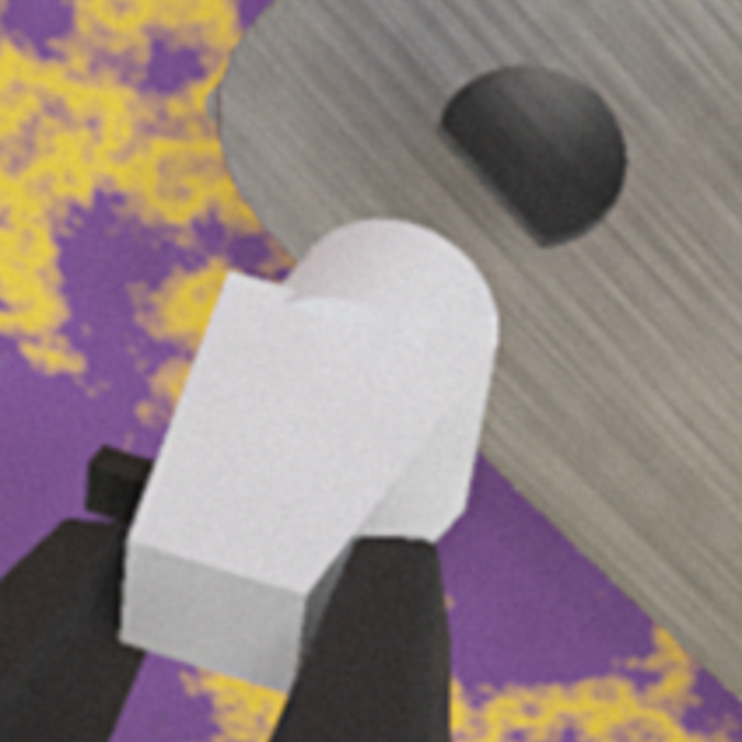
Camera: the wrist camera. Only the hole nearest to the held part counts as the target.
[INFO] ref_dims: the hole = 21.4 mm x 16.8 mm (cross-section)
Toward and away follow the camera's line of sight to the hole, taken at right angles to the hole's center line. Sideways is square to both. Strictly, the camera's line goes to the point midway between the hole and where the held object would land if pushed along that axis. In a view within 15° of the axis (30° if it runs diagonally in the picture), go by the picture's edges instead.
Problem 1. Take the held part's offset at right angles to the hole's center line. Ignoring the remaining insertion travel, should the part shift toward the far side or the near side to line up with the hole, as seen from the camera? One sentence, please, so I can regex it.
It should shift toward the near side.
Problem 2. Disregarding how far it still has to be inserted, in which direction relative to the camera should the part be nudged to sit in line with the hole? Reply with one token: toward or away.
toward
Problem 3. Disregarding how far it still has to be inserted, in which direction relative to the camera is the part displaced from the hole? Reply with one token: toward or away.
away
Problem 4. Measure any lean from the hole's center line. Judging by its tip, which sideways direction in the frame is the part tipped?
Right
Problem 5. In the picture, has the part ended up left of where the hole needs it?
Yes
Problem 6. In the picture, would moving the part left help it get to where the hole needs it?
No
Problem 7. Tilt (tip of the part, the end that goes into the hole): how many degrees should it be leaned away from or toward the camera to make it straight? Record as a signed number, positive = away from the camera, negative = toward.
-2.4°
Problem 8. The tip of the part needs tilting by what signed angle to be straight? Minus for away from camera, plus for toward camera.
+2.4°
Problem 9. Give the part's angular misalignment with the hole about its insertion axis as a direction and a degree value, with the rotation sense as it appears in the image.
anticlockwise 37.8 deg
